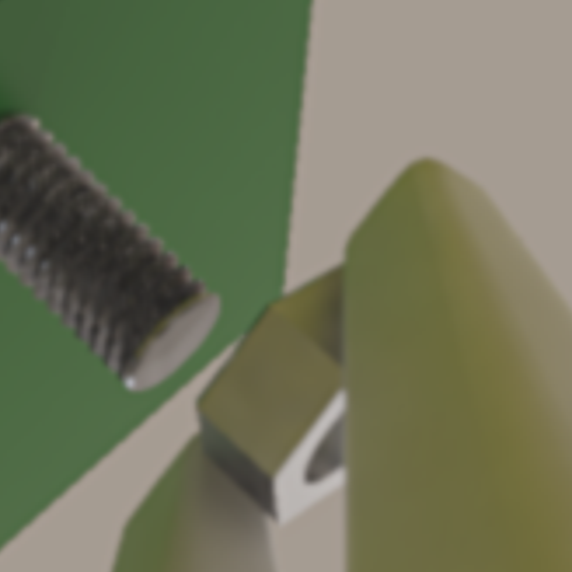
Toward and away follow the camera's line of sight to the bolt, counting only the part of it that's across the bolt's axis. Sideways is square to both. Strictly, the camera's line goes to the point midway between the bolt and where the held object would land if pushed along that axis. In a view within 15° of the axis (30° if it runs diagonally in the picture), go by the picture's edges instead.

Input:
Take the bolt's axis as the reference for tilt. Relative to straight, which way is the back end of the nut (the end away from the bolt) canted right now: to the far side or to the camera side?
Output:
Camera side
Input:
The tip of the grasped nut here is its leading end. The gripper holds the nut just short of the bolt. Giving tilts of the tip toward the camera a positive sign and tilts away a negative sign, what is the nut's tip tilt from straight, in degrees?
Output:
-3°
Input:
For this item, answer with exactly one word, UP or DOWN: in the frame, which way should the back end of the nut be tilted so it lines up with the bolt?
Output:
DOWN
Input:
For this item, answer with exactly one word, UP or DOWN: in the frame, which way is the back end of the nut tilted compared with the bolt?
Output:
UP
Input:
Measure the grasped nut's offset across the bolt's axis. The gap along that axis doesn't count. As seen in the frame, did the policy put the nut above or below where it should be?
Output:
Above
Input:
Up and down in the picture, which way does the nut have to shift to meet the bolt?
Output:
Down
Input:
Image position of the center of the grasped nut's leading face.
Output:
(271, 354)
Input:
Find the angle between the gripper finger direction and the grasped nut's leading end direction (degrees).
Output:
53
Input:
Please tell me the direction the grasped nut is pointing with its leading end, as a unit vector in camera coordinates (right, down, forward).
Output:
[-0.72, -0.58, 0.38]
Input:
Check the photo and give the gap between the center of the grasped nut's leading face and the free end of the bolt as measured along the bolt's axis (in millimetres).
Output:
3.8
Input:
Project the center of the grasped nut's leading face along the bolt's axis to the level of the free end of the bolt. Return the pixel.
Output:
(212, 297)
